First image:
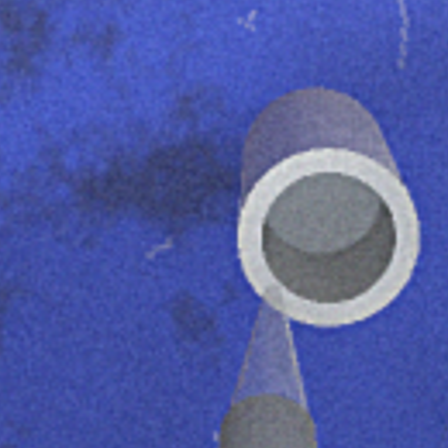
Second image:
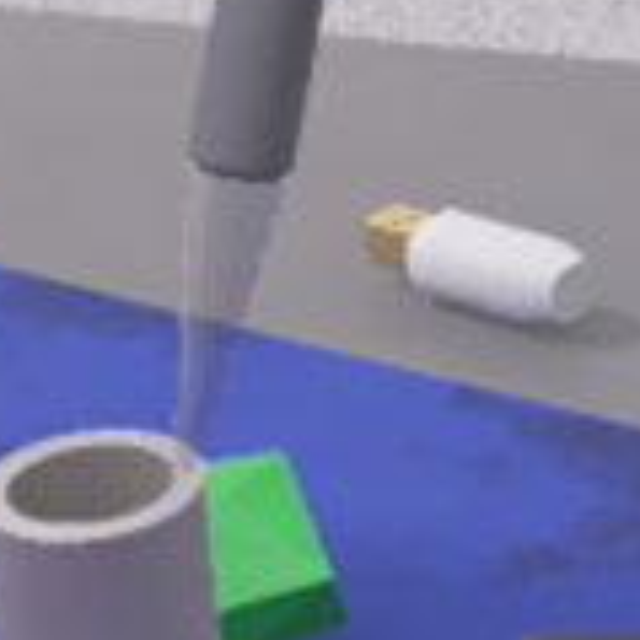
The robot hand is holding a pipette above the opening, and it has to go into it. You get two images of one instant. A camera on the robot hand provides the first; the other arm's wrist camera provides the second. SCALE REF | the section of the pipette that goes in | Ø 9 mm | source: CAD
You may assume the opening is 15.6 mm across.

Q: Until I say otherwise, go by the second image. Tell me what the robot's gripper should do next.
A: Tilt the pipette's back end 15 degrees left and 8 degrees towards the camera, pivoting on its tip. Move the pipette 8.4 mm left and 2.4 mm away from the camera. Then push it straight in.
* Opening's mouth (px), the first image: (328, 238)
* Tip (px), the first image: (272, 291)
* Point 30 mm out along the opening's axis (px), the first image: (339, 299)
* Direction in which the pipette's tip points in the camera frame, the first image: [-0.01, -0.64, 0.77]
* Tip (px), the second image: (183, 468)
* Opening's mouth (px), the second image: (90, 483)
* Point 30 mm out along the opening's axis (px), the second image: (60, 173)
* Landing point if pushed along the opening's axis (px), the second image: (184, 483)
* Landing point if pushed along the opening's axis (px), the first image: (272, 288)
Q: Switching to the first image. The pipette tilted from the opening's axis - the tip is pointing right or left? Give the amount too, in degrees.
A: 2 degrees right
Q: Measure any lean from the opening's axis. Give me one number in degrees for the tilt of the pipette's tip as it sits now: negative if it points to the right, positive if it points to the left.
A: -2°
